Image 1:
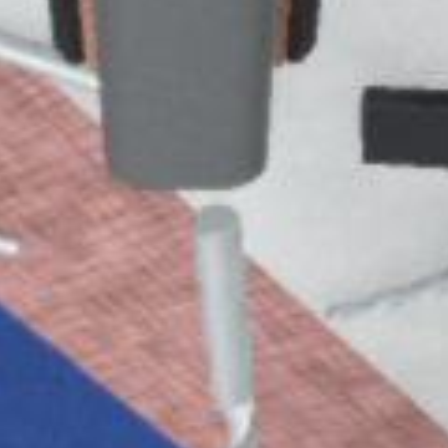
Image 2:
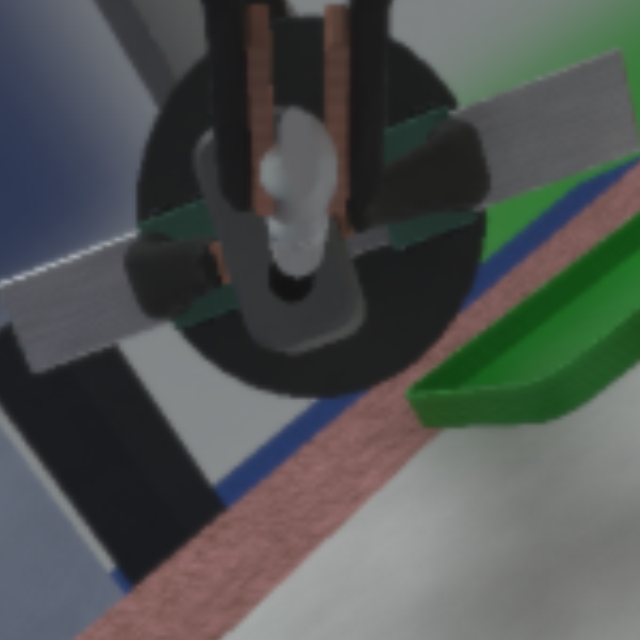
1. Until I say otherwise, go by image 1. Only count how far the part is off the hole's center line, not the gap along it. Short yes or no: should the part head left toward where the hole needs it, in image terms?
Yes

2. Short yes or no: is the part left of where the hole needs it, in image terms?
No

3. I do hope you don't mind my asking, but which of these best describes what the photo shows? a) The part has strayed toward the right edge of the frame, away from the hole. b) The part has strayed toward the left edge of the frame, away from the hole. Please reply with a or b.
a

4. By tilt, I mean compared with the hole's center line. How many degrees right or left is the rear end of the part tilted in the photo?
6° right.

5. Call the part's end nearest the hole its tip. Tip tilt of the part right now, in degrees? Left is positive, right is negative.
+6°

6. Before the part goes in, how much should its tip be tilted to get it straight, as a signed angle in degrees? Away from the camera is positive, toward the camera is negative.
+2°

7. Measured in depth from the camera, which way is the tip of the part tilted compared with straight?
Toward the camera

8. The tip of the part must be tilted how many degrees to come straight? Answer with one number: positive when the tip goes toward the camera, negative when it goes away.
-2°
